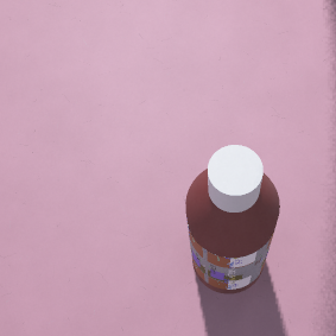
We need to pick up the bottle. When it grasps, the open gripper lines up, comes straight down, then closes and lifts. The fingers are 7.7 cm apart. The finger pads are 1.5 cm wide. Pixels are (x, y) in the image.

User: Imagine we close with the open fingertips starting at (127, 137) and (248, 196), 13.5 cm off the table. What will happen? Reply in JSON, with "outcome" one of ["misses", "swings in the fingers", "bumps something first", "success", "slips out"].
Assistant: {"outcome": "bumps something first"}
